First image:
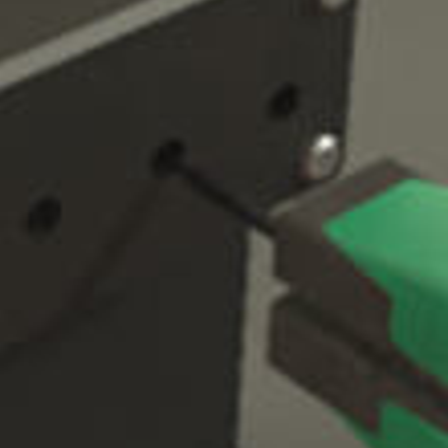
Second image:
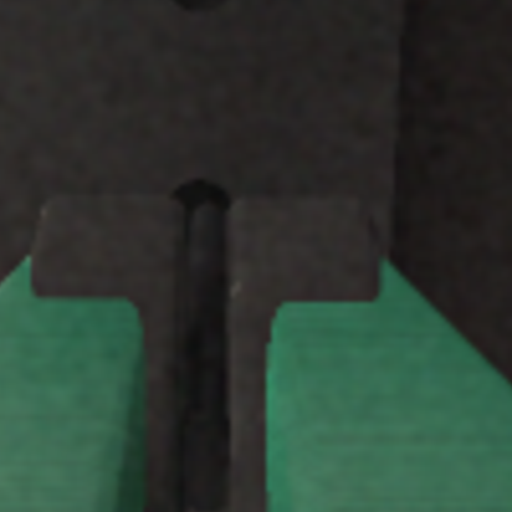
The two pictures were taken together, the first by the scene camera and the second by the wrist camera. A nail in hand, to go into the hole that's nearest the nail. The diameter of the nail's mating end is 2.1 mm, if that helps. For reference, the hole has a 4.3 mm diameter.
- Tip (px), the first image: [173, 163]
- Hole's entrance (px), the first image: [167, 159]
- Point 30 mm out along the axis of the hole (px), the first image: [405, 314]
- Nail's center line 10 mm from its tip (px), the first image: [249, 212]
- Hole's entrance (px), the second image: [199, 212]
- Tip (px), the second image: [208, 203]
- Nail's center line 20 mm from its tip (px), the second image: [207, 332]
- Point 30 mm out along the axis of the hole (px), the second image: [195, 426]
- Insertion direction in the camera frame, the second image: [-0.03, -0.43, 0.90]
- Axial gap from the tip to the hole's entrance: 0.2 mm
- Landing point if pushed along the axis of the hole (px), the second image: [208, 202]
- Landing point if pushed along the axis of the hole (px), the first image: [172, 162]
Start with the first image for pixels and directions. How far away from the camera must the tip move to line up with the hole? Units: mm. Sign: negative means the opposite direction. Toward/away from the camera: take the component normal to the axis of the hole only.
-0.9
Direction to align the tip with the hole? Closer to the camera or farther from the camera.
Closer
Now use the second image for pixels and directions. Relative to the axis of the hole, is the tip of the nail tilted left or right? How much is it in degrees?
0.1° right
